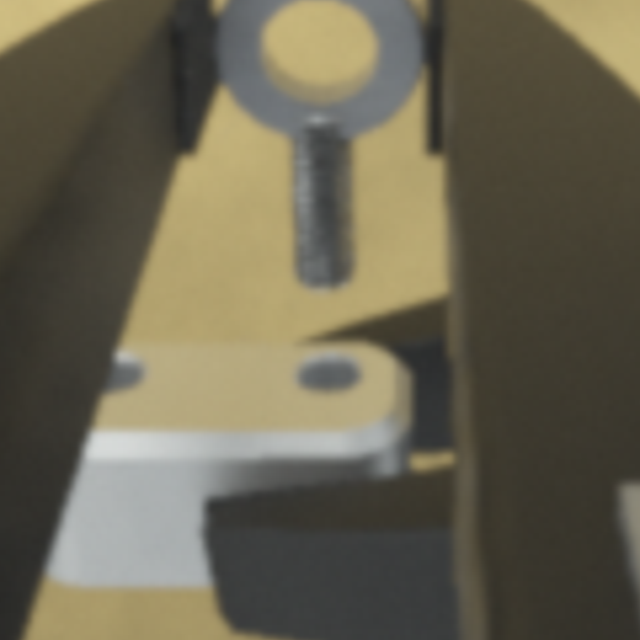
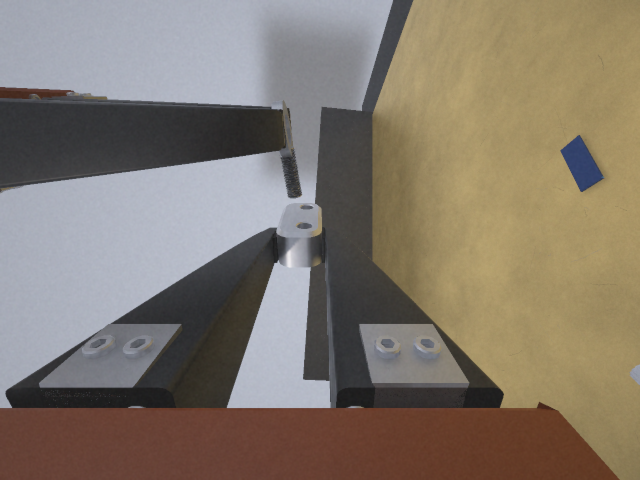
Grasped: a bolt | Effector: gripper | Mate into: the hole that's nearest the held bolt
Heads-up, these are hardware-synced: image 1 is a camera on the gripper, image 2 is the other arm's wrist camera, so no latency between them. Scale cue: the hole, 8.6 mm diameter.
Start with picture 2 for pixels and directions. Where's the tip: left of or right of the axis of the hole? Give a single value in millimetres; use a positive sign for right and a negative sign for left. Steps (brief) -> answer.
Tip at [295, 196], hole at [304, 225]
Gap along the axis ≈ 16.8 mm
Pushed straight in, it lands at [296, 225]
Its miss has a component of 8.2 px left
Scale that way ≈ 1.81 px/mm
Offset = 8.2 / 1.81 = 4.5 mm
Answer: -4.5
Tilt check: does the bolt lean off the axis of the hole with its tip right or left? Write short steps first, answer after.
Tip at [295, 196]
30 mm back along its center line: [284, 135]
If it were straight, that would be at [292, 134]
The difference has a component of 8.1 px left
At about 2.13 px/mm, that's 8.1 / 2.13 = 3.8 mm
Its back end leans asin(3.8 / 30) = 7° that way, so its tip points right
Answer: Right
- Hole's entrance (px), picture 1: [329, 372]
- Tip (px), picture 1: [325, 274]
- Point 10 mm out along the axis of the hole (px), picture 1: [327, 305]
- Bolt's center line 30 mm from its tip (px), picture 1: [320, 61]
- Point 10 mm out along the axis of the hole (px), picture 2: [304, 208]
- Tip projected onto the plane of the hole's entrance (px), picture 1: [328, 391]
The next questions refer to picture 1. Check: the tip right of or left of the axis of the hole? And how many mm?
Left, 0.2 mm
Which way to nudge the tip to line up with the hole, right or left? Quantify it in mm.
Right, 0.2 mm
